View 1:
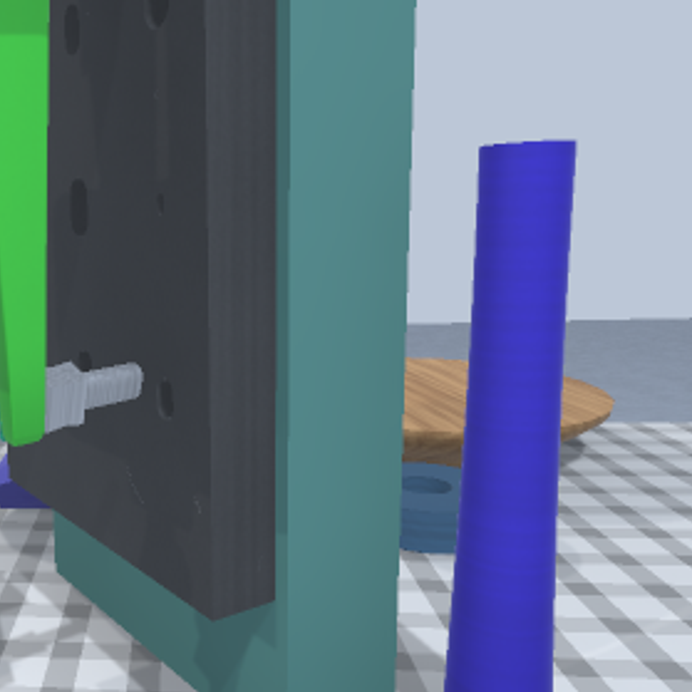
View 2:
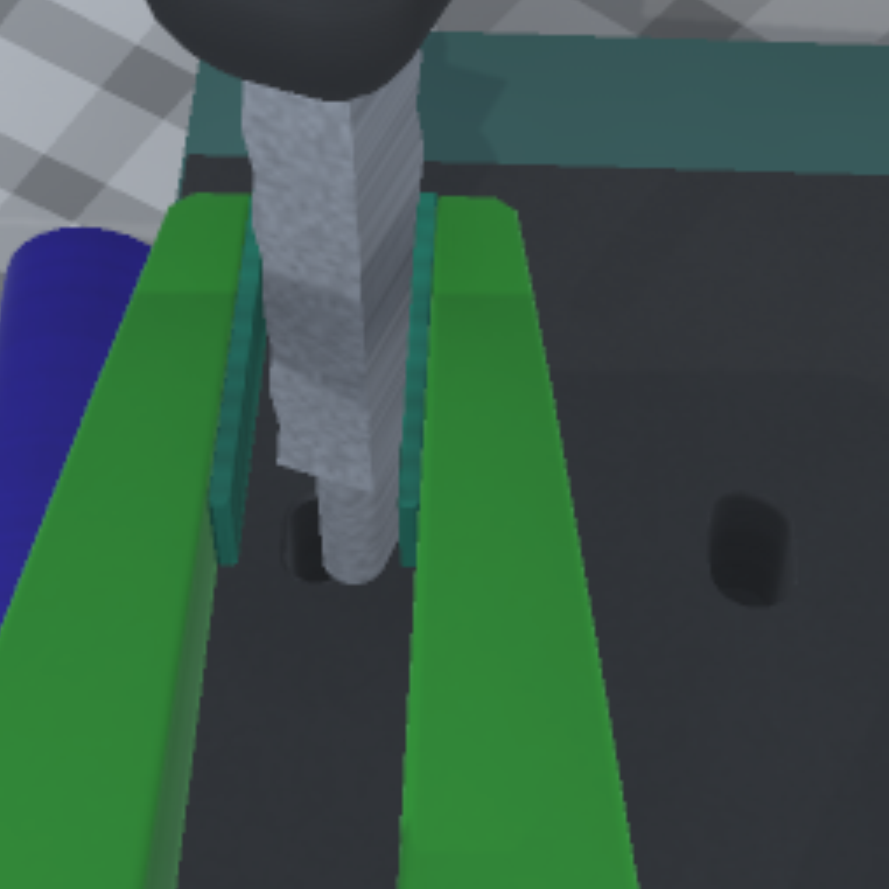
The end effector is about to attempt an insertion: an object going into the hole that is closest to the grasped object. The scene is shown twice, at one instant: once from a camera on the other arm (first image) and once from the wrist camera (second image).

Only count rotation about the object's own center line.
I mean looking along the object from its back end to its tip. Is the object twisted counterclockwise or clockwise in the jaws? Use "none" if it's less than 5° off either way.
Clockwise
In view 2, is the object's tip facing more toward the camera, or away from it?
Away
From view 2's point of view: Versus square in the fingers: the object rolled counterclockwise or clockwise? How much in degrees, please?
Clockwise, 20°
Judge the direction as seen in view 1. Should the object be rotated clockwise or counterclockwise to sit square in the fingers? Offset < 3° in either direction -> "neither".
Counterclockwise
